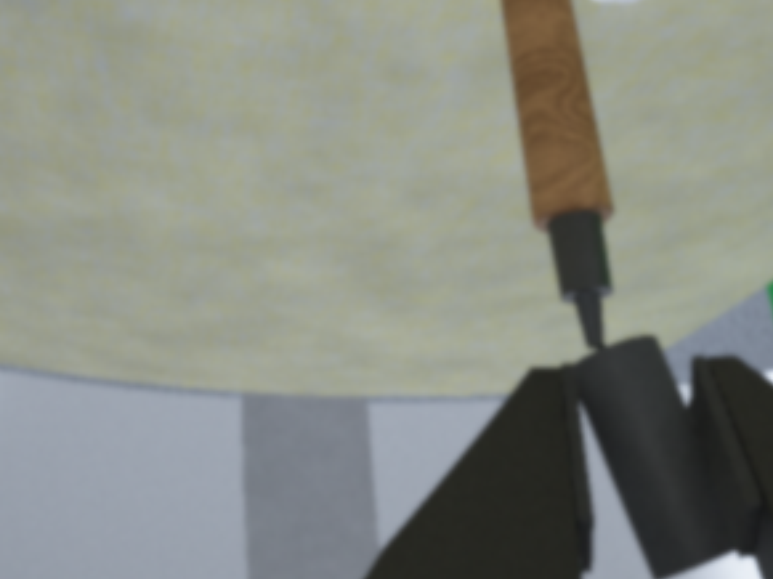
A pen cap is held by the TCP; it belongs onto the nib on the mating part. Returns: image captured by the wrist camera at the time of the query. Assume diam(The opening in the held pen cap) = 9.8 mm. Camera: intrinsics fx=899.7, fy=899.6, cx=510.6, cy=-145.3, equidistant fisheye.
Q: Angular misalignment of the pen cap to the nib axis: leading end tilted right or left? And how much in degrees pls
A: Left, 11°
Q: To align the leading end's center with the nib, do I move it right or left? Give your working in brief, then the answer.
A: Leading end at [612, 353], nib at [596, 347]
Gap along the axis ≈ 1.5 mm
Pushed straight on, it lands at [610, 344]
Its miss has a component of 14.9 px right
Scale that way ≈ 6.9 px/mm
Offset = 14.9 / 6.9 = 2.2 mm
Final answer: Left
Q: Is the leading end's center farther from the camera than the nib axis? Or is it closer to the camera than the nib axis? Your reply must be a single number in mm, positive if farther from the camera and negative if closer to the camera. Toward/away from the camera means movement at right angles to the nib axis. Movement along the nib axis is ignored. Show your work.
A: Leading end at [612, 353], nib at [596, 347]
Gap along the axis ≈ 1.5 mm
Pushed straight on, it lands at [610, 344]
Its miss has a component of 0.2 px closer to the camera
Scale that way ≈ 1.49 px/mm
Offset = 0.2 / 1.49 = 0.1 mm
Final answer: -0.1
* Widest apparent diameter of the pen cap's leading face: 95 px
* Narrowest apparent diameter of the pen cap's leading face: 19 px
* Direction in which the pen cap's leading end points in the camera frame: [-0.31, -0.65, 0.69]
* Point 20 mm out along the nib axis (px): [618, 476]
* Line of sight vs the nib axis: 77°
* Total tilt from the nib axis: 11°
